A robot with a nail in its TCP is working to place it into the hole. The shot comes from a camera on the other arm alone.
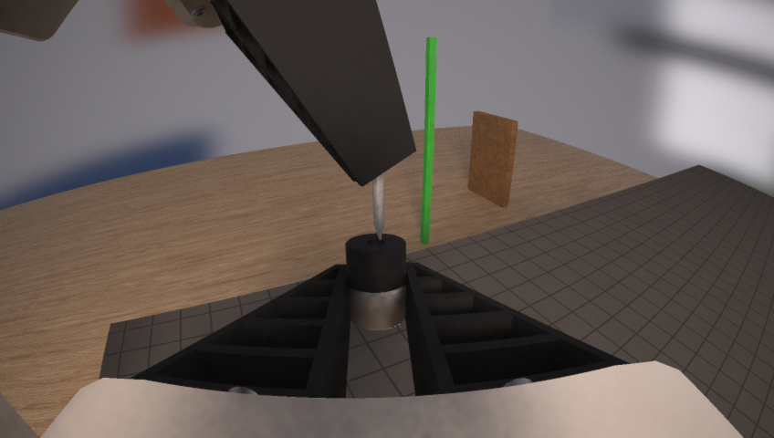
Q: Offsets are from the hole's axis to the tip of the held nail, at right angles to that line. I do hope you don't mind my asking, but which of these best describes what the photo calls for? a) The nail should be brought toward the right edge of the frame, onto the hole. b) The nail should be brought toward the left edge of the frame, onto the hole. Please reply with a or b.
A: b

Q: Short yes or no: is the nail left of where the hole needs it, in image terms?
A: No
